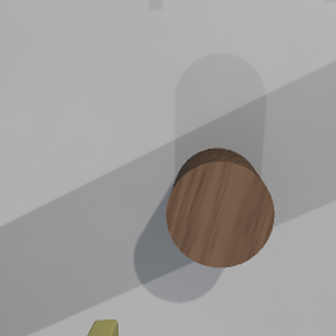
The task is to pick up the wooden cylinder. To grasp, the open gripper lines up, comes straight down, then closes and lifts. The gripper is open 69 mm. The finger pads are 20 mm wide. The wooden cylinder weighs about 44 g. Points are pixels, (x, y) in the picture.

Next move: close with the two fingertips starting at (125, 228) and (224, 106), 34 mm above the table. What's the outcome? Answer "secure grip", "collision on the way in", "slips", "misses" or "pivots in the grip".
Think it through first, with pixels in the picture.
Way in: clear.
The fingers overlap it by 15 mm from their tips.
They meet a corner or a slope.
That's too steep for friction to hold.
Answer: slips
